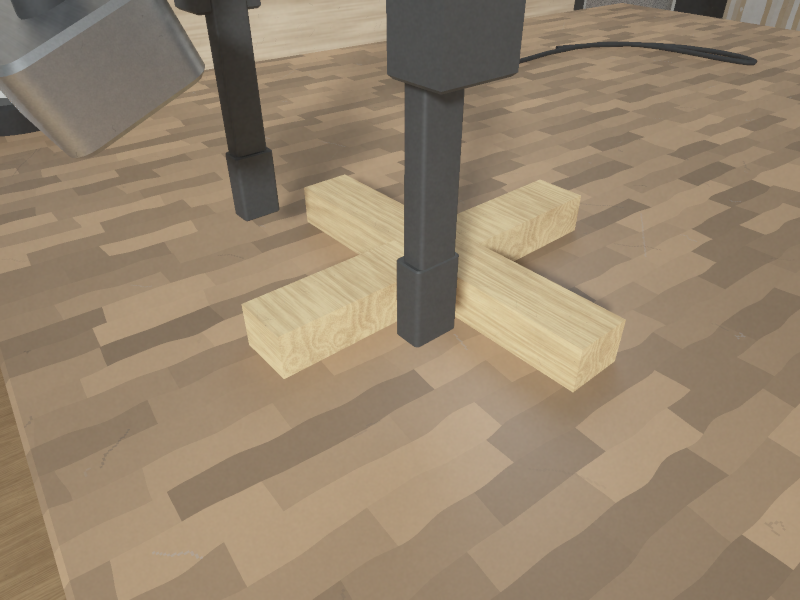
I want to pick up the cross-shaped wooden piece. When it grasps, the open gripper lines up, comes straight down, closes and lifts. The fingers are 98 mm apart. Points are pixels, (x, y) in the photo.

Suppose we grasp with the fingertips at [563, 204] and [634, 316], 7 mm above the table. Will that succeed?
No.
